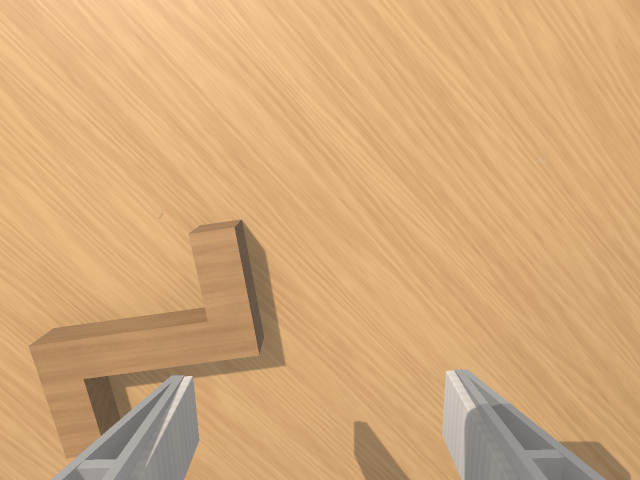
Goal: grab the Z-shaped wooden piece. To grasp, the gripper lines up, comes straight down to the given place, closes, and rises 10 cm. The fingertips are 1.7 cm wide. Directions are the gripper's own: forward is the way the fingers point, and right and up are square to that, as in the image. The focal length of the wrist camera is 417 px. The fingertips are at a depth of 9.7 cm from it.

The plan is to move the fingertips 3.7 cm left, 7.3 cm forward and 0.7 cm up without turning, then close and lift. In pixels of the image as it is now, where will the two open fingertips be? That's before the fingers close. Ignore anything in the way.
(153, 278) and (297, 275)

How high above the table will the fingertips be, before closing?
1.1 cm

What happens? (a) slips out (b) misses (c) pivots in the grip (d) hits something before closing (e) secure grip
e

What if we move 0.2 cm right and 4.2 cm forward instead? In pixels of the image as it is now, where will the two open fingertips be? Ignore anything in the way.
(237, 328) and (410, 324)

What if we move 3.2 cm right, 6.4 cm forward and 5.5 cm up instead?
(324, 154) and (486, 151)

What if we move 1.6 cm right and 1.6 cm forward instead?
(271, 369) and (483, 365)

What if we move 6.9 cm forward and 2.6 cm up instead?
(241, 233) and (392, 231)
